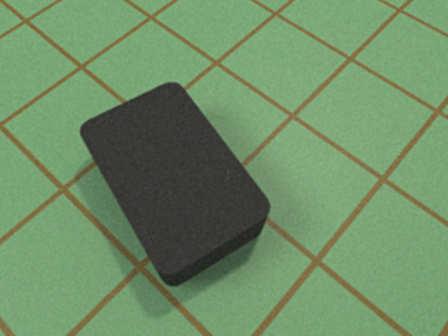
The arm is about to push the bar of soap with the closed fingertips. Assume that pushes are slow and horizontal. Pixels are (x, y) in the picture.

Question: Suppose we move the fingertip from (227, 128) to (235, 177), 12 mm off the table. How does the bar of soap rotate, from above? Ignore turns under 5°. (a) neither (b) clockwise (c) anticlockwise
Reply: b
